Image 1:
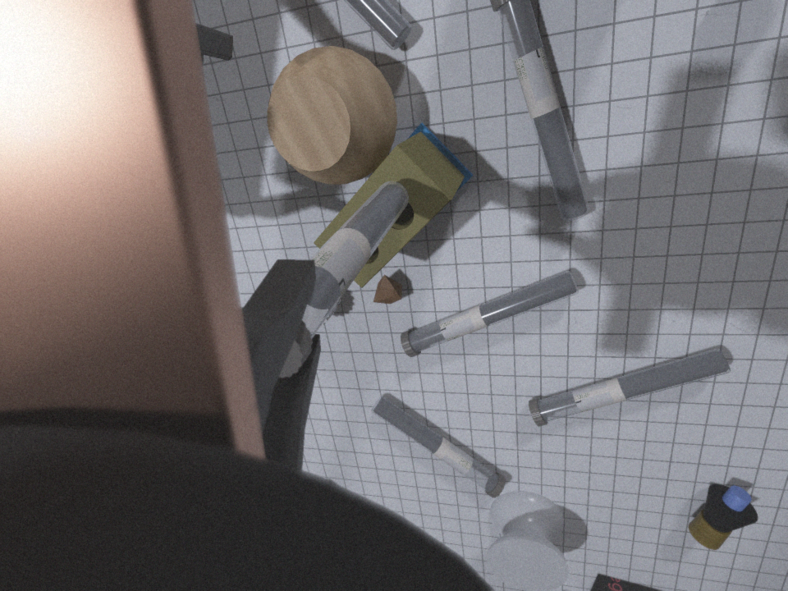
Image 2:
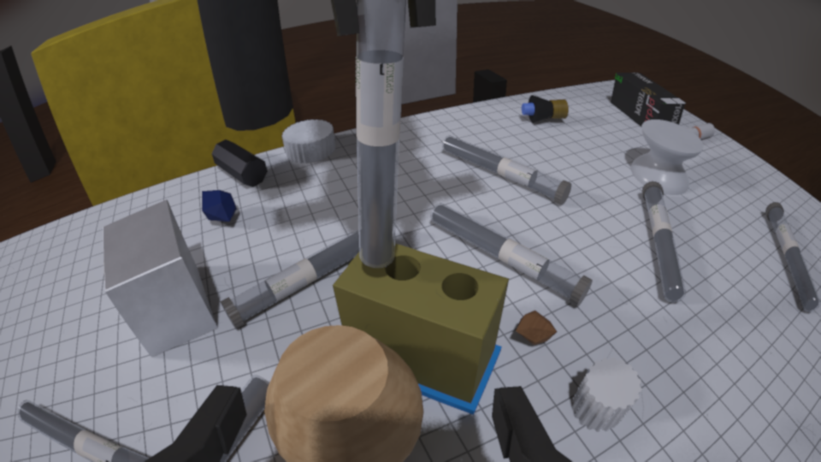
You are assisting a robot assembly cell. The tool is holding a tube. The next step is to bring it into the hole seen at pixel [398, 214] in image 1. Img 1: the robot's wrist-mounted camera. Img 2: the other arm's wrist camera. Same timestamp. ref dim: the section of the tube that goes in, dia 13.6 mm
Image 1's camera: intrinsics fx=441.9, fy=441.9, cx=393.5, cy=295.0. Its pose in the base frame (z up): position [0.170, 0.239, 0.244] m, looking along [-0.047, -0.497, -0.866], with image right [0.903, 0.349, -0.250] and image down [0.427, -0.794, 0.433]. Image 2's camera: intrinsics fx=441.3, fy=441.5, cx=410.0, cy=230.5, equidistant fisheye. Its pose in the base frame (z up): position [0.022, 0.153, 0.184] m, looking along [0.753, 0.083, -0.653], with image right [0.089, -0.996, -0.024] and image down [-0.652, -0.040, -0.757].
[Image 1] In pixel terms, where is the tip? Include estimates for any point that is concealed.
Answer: (393,196)
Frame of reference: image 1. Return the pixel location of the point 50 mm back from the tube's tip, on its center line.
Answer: (353,244)
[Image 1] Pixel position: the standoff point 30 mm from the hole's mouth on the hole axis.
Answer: (379,235)
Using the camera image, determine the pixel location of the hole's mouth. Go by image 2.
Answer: (402,267)
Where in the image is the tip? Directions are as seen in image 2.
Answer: (377,257)
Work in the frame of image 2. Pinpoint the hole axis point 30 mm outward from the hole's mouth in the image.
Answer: (399,209)
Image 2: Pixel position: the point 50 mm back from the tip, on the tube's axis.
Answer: (378,144)
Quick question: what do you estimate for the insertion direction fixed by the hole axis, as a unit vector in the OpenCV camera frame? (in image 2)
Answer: [0.02, 0.76, 0.65]
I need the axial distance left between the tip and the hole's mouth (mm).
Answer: 8.7 mm
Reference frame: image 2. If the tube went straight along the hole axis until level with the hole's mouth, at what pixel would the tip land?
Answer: (378,272)
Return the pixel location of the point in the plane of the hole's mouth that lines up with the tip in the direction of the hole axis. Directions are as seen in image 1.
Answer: (398,191)
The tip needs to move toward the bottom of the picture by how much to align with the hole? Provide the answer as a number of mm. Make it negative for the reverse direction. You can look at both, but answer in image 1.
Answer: 10.1
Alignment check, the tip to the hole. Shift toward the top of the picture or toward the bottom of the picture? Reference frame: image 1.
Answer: Down
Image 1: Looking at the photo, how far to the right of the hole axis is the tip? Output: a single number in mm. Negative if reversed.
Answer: 0.1
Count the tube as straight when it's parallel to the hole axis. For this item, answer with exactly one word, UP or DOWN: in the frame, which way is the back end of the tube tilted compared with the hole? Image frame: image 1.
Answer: DOWN
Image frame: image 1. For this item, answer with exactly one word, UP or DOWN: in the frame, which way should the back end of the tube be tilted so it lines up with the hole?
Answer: UP
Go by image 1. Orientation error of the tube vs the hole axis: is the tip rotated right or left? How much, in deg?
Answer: Right, 1°
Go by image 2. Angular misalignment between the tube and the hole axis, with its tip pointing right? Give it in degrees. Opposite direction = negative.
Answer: -4
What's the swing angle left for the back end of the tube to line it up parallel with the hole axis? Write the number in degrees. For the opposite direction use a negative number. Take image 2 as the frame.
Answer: 4
